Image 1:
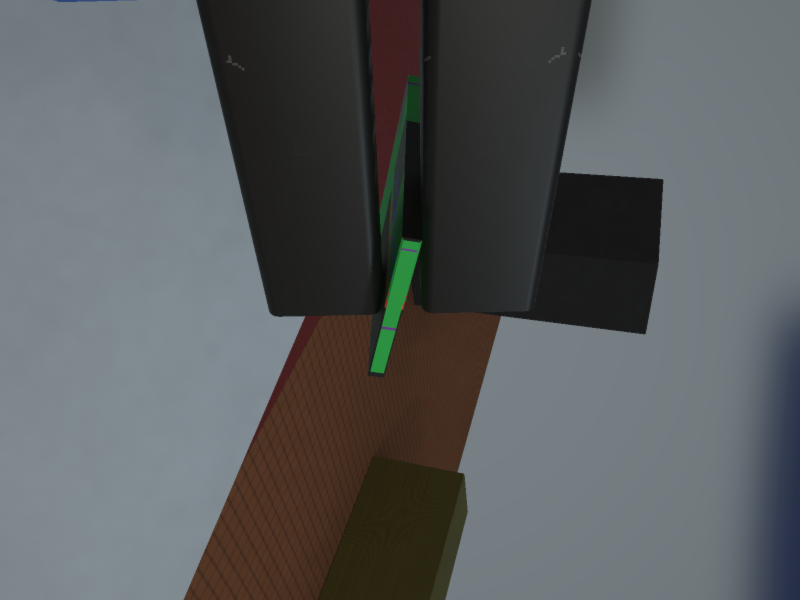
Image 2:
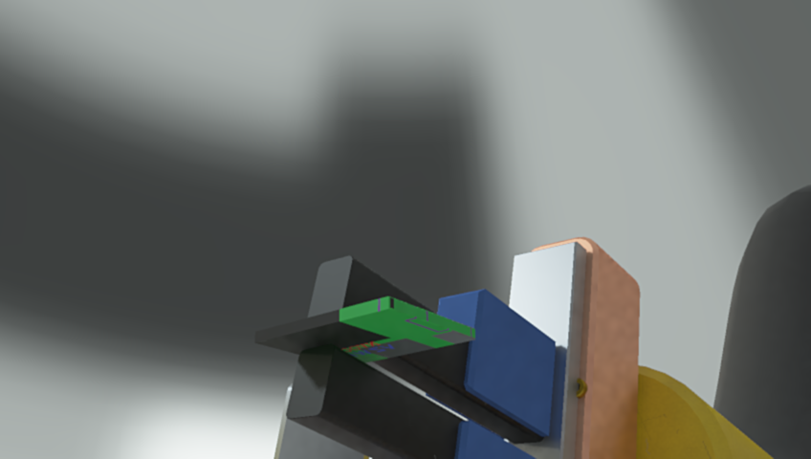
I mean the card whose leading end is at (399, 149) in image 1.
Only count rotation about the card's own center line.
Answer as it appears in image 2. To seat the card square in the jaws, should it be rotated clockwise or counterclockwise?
Clockwise

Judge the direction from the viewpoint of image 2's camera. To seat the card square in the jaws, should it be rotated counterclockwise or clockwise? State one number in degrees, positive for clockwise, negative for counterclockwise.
+11
